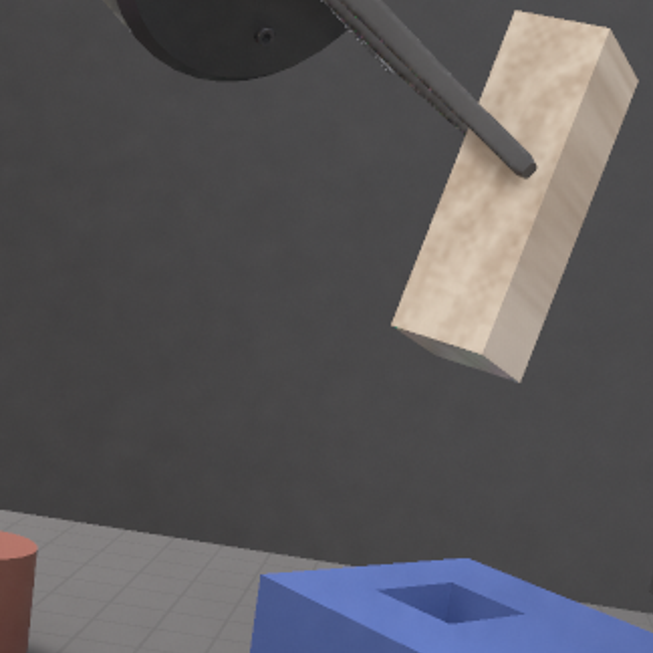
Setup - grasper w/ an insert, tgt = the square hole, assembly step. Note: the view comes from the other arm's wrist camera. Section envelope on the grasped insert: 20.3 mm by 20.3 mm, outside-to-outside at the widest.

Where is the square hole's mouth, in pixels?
[450, 602]
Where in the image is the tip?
[456, 354]
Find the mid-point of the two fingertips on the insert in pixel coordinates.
[550, 196]
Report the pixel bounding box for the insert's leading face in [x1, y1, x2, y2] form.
[390, 325, 520, 383]
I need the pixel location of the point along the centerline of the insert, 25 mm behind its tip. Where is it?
[503, 235]
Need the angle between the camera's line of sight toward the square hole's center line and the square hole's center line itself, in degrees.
74°
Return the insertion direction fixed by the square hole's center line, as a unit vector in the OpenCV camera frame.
[-0.17, 0.97, 0.20]
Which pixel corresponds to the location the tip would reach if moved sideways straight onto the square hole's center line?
[491, 364]
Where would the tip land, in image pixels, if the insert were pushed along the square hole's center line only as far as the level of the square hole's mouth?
[419, 584]
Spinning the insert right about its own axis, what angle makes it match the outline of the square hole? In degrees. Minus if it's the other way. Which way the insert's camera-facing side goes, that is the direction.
-17
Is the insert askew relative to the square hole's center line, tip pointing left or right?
left
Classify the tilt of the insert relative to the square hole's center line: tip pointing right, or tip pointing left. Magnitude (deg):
left, 12°
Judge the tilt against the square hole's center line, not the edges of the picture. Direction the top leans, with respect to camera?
Away from the camera.
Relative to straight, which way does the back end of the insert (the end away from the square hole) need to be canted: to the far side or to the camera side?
Camera side
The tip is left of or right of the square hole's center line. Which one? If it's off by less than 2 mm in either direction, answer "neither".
left
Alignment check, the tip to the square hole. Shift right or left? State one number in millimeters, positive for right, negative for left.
7
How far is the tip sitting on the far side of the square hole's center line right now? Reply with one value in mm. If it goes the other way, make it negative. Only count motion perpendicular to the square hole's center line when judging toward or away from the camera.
9
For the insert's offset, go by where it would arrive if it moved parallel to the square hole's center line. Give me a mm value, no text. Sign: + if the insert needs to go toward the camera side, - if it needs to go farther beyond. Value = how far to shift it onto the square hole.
9
